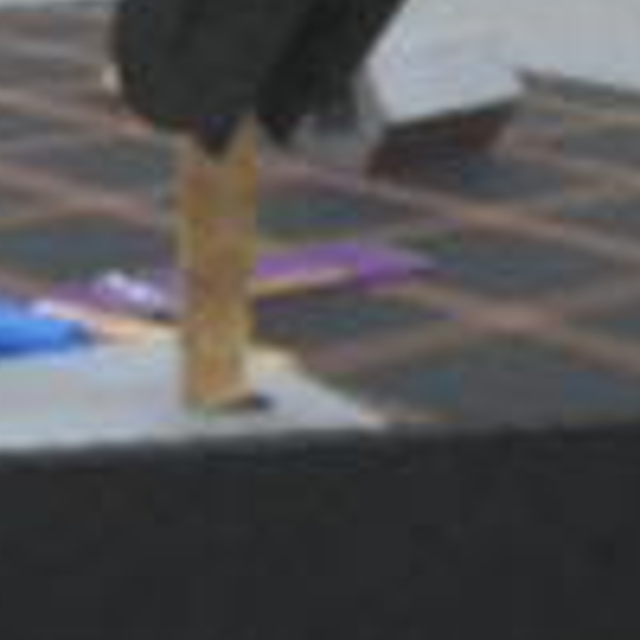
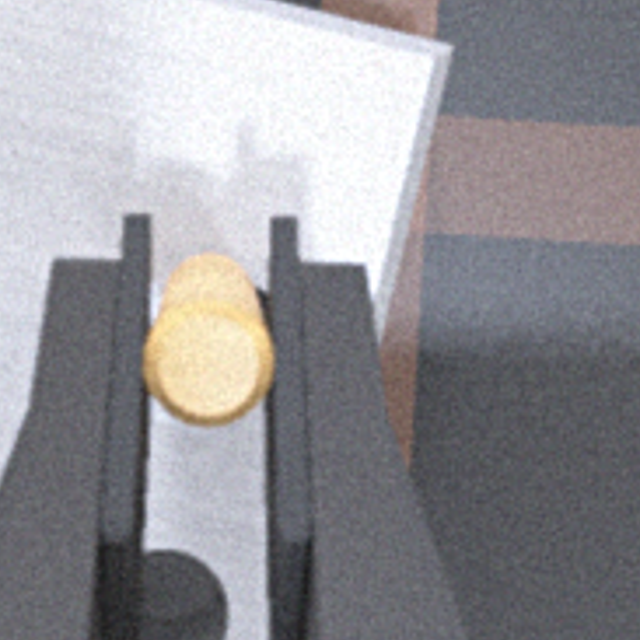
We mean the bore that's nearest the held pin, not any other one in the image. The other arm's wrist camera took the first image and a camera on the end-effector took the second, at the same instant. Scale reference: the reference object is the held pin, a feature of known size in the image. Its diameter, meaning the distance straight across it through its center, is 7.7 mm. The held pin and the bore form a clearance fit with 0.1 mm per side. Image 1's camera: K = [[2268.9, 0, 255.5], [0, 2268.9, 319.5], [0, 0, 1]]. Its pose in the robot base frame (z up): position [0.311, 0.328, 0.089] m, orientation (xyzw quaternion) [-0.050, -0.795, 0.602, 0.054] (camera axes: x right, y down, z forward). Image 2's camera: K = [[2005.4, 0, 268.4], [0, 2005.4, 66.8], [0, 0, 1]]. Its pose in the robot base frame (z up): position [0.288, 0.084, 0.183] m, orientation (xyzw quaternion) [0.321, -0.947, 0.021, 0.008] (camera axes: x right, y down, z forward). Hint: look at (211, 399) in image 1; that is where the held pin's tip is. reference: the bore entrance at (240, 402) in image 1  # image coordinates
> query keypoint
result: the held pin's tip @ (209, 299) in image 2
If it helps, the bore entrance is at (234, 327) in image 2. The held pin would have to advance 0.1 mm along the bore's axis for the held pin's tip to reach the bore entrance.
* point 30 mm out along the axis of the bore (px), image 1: (247, 129)
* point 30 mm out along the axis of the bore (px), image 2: (239, 369)
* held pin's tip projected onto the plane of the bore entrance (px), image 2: (209, 299)
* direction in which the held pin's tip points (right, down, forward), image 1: [-0.03, 0.96, 0.27]
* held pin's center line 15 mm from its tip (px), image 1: (214, 265)
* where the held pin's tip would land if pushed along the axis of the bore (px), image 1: (211, 400)

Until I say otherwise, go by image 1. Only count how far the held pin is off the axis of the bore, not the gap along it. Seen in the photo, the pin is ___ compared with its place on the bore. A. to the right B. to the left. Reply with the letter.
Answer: B

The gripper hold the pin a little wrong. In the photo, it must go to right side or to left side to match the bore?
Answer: Right side
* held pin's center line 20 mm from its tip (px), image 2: (209, 321)
